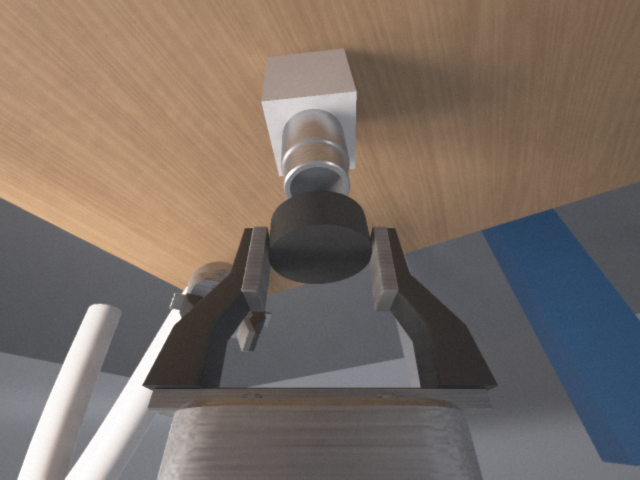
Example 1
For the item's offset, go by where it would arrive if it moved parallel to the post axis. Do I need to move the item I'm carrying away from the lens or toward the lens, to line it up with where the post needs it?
I need to move it away from the lens.

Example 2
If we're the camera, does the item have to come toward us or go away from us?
away from us

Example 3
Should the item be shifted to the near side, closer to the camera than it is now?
No
